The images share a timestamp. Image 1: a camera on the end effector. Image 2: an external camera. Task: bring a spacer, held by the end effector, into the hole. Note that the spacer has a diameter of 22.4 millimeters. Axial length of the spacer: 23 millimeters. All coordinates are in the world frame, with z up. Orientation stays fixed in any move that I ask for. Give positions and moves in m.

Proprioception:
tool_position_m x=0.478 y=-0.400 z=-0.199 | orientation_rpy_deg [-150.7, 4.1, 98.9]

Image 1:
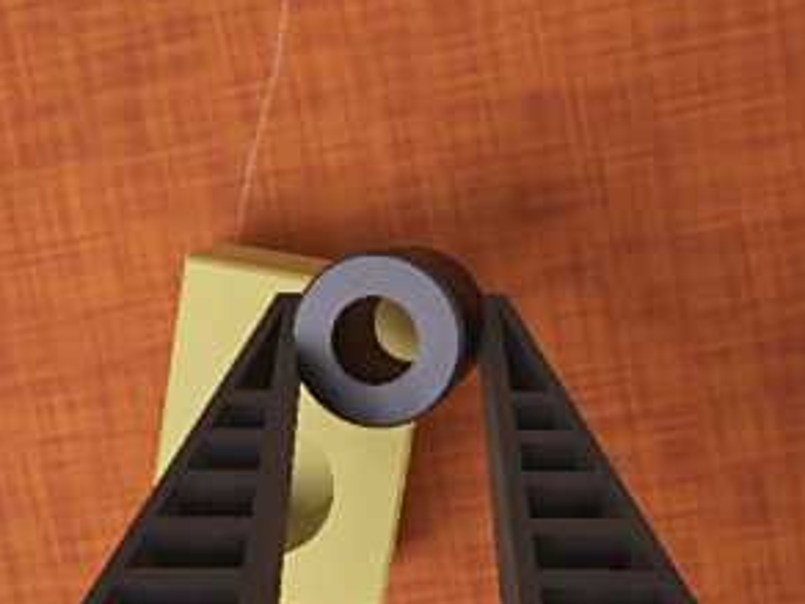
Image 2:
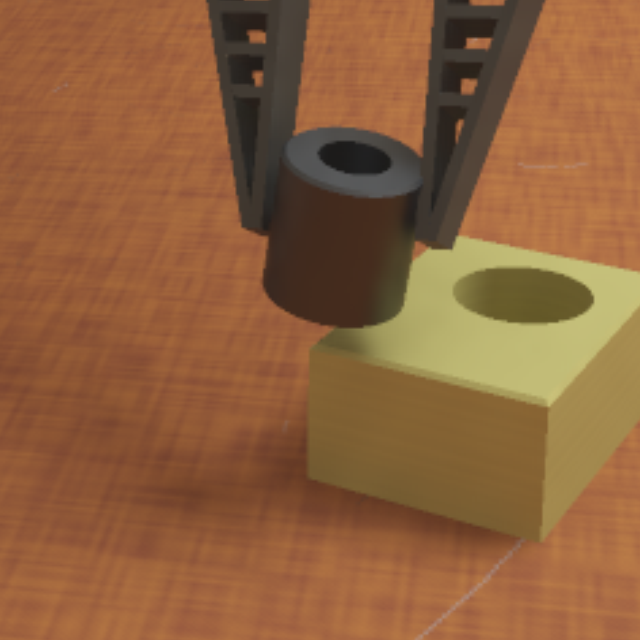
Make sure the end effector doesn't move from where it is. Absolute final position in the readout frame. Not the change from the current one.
x=0.478 y=-0.400 z=-0.199

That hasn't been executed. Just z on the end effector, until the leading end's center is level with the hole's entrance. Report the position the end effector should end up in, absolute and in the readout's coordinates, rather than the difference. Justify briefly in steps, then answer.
Now at x=0.478 y=-0.400 z=-0.199
Move by x=0.000 y=0.000 z=-0.009
x: 0.478 + 0.000 = 0.478
y: -0.400 + 0.000 = -0.400
z: -0.199 - 0.009 = -0.208
Answer: x=0.478 y=-0.400 z=-0.208
